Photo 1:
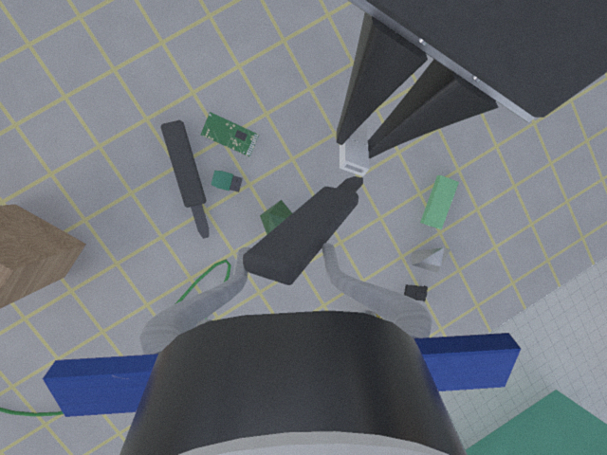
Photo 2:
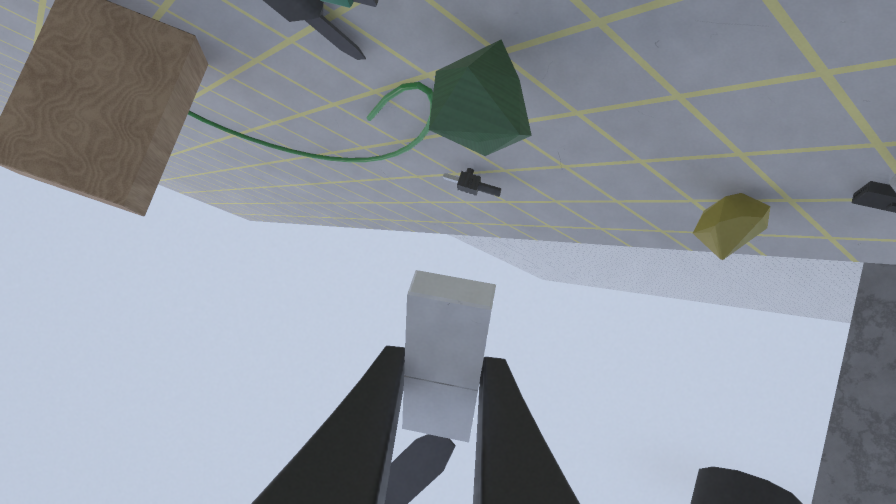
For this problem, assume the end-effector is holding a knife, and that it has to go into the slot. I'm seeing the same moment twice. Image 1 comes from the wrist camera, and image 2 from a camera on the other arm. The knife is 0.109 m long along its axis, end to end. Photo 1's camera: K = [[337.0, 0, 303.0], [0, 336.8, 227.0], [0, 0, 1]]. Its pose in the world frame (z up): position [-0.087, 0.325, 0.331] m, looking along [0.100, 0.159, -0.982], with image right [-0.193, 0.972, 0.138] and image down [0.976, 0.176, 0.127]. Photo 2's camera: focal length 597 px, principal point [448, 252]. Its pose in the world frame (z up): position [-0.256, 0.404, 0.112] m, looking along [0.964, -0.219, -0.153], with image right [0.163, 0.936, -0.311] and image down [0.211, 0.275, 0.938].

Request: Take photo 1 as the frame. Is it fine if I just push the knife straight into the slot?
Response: No. Tilt the knife's tail end 17.5 deg to the right and 31.8 deg away from the viewer, pivoting on its leading end. Twist it 28.1 deg clockwise, as seen from its tail end. Shift the knife 2.3 mm to the left and 1.6 mm toward the viewer. Then push it straight in.

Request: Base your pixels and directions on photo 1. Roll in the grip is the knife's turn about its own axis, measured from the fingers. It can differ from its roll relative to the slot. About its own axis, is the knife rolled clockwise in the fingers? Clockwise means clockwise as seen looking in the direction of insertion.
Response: yes
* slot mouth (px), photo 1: [354, 168]
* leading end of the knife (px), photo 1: [358, 177]
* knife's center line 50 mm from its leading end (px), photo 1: [328, 207]
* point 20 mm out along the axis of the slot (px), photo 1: [355, 194]
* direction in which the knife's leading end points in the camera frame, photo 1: [0.42, -0.41, 0.81]
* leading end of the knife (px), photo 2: [448, 437]
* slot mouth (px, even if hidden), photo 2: [438, 422]
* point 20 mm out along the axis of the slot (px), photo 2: [433, 465]
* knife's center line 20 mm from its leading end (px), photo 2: [401, 481]
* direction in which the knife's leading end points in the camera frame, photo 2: [0.62, -0.70, -0.37]
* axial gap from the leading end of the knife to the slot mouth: 5.7 mm
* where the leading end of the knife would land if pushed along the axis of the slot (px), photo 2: [449, 424]
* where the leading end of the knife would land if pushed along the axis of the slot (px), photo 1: [358, 170]
